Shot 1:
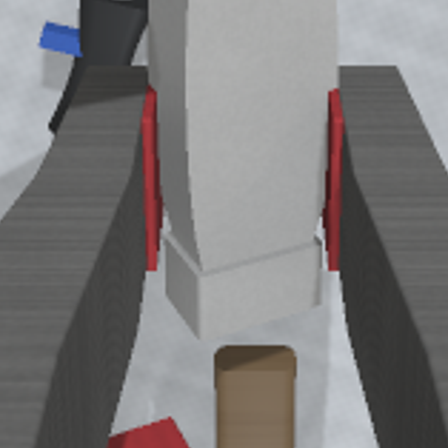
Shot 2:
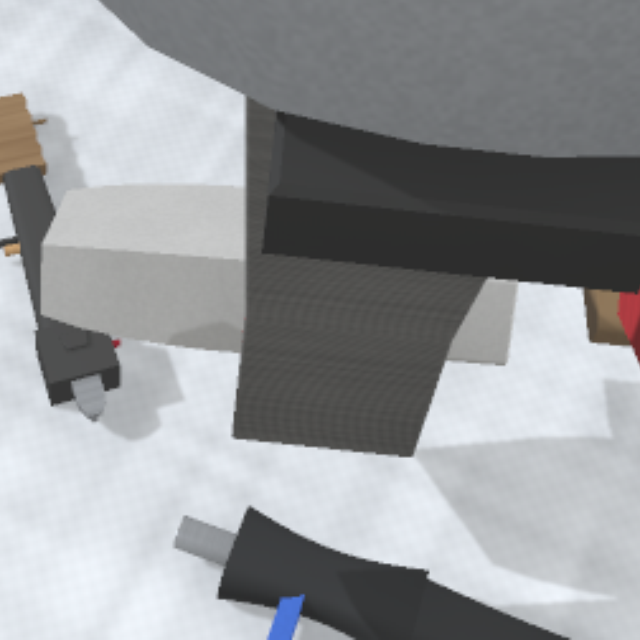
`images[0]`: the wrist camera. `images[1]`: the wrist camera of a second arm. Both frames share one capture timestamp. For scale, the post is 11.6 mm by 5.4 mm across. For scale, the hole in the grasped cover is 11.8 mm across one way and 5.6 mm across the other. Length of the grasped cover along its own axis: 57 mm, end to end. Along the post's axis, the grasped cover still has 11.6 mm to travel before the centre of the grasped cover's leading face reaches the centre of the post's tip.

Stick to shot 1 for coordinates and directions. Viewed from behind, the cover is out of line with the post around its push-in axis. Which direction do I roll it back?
Clockwise

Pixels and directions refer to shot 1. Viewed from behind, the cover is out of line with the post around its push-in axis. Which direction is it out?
Counterclockwise

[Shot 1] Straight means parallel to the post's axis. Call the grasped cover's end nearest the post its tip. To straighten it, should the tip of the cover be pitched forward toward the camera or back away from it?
The tip should be pitched back away from the camera.

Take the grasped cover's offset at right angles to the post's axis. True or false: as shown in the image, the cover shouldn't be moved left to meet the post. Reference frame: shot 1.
True

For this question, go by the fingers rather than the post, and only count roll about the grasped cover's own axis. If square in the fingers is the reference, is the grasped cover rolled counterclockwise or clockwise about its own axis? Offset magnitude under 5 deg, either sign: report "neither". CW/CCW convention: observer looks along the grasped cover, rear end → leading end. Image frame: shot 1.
Counterclockwise

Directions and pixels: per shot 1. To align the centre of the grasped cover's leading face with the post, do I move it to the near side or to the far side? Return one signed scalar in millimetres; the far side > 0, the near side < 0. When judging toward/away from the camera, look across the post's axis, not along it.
2.5

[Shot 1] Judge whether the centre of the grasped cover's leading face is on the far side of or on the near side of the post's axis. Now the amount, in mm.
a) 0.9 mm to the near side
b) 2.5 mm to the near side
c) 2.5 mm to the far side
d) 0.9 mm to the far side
b
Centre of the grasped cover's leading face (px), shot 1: [243, 300]
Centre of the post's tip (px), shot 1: [255, 358]
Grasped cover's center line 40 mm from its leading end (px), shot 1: [242, 26]
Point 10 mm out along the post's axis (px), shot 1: [255, 299]
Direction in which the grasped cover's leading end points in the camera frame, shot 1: [0.00, 0.95, 0.31]
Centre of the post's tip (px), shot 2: [590, 298]
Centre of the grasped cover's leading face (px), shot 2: [504, 287]
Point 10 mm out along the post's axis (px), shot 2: [512, 289]
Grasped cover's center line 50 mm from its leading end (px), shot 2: [107, 254]
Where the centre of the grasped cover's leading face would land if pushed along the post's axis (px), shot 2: [596, 297]
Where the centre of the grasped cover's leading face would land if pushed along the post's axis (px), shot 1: [243, 369]

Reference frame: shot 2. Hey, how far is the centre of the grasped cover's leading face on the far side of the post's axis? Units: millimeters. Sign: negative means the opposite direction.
-3.0
